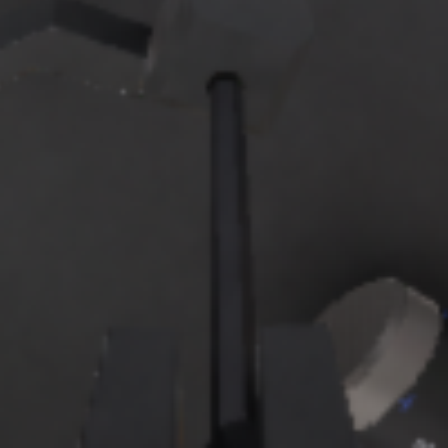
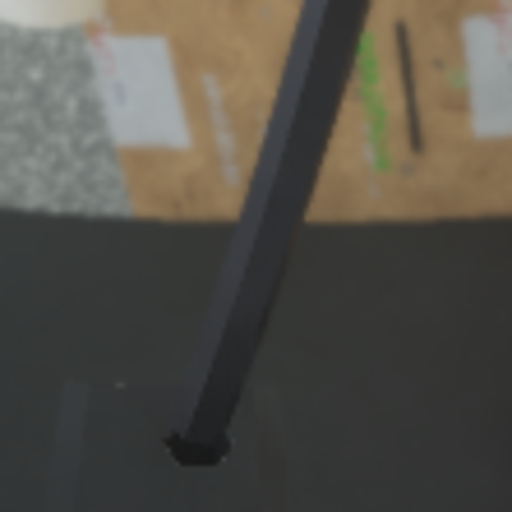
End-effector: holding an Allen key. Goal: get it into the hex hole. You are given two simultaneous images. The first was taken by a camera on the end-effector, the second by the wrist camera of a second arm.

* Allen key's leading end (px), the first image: (226, 90)
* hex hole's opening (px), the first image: (224, 87)
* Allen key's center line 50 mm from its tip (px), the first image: (234, 392)
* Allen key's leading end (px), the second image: (197, 429)
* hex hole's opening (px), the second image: (199, 443)
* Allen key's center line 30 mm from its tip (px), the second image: (320, 62)
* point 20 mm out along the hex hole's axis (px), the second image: (210, 233)
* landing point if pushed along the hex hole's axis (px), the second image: (196, 441)
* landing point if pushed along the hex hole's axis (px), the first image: (226, 86)

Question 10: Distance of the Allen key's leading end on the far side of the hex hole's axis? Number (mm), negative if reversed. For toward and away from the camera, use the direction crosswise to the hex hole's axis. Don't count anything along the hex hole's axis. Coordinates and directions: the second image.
0.1

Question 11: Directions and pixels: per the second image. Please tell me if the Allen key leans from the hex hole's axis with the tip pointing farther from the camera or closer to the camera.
closer

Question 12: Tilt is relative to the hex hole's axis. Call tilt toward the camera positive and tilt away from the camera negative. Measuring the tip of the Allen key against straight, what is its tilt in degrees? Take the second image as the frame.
+6°

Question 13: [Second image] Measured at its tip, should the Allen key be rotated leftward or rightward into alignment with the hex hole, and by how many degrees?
Rightward, 12°

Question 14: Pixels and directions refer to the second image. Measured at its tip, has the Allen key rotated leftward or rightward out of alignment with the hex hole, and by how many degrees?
Leftward, 12°
